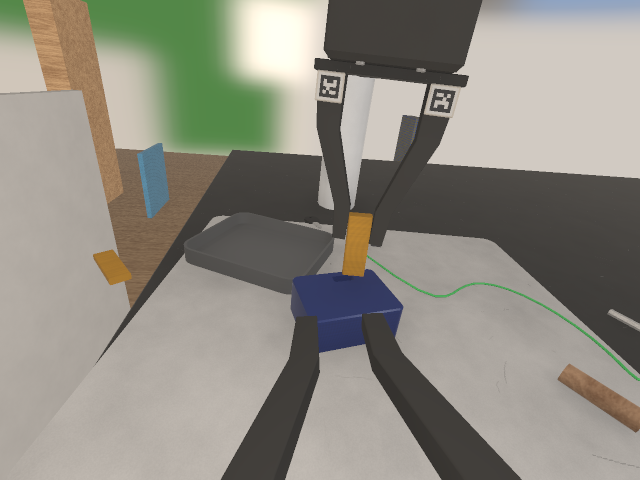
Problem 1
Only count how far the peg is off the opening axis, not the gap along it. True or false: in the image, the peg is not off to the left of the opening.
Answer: True
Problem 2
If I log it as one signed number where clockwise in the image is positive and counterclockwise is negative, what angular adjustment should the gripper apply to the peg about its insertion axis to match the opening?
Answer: -22°
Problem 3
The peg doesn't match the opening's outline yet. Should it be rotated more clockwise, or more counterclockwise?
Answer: It should be rotated more counterclockwise.
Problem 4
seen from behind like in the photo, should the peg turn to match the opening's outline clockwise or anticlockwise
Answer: anticlockwise
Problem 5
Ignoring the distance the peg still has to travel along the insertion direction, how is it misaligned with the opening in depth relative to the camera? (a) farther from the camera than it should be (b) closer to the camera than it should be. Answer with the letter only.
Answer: b
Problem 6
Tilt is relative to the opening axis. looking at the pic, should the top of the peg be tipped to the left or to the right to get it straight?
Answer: right
